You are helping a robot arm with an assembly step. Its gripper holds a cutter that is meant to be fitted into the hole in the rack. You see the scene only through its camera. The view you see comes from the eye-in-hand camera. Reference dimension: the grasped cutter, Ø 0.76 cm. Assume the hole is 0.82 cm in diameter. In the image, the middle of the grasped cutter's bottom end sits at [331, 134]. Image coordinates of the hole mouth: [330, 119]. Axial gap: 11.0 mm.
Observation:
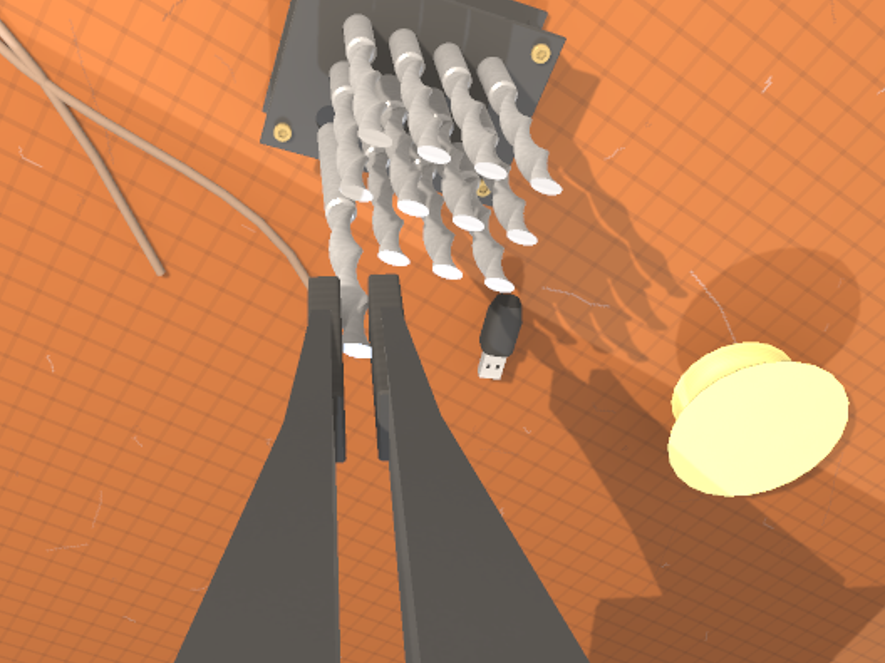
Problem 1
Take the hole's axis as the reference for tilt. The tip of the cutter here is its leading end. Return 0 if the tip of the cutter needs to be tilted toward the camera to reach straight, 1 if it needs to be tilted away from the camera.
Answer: 1
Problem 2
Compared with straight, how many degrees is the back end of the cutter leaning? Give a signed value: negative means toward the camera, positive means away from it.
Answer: +2.5°
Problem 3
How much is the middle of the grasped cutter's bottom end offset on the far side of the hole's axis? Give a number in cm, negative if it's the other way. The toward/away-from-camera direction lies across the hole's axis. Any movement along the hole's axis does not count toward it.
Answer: 0.00
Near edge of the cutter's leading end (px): [330, 124]
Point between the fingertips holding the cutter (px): [354, 307]
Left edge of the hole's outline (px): [315, 120]
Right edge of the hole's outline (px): [344, 118]
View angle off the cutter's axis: 25.5°
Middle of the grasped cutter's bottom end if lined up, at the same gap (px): [331, 134]
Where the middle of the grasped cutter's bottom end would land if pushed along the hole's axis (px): [330, 119]
